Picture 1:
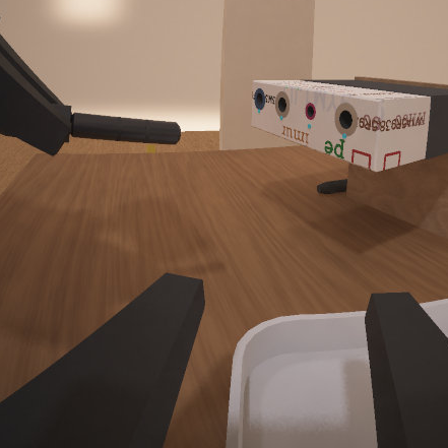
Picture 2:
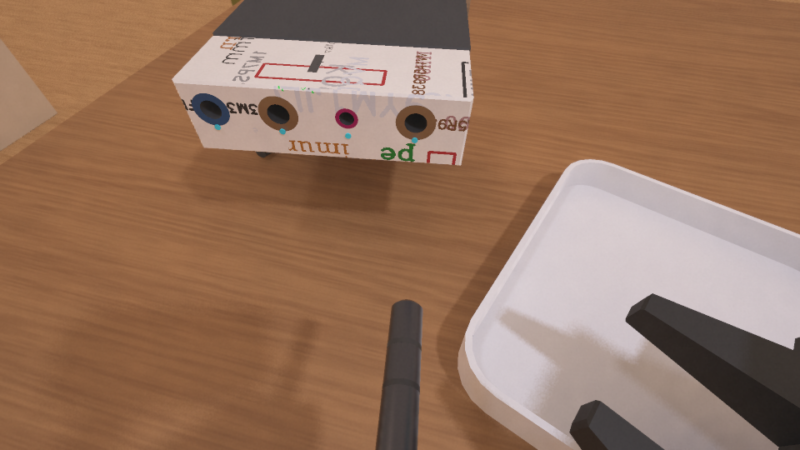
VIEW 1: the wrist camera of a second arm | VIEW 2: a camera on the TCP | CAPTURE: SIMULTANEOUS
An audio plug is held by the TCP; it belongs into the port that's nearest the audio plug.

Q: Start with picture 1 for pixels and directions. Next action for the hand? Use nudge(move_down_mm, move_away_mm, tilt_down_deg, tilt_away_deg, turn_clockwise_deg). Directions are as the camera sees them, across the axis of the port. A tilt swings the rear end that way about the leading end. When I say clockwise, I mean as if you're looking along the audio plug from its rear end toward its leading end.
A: nudge(-0.3, 1.6, 7, 1, 0)
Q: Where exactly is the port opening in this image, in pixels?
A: (345, 119)
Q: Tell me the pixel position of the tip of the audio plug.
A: (178, 133)
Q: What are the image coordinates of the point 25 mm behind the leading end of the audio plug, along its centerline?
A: (88, 126)
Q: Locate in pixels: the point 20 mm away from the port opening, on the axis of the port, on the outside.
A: (302, 123)
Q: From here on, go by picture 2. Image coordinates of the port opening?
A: (415, 123)
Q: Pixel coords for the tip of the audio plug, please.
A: (407, 306)
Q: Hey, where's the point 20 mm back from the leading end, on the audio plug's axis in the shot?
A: (399, 408)
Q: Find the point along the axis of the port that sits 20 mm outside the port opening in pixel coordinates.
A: (412, 164)
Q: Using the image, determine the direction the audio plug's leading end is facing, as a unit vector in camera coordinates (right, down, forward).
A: [0.08, -0.67, 0.74]
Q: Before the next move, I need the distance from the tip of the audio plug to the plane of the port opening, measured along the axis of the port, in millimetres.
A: 63.7 mm
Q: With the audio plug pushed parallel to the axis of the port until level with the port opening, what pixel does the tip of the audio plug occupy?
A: (420, 123)
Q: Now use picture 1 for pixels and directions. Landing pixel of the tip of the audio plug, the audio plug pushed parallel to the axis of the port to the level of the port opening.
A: (348, 120)
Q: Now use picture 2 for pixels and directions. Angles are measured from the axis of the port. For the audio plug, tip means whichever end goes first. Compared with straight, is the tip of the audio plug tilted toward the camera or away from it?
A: The tip is tilted 7° away from the camera.
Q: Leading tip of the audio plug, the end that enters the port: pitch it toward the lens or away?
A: Toward the lens
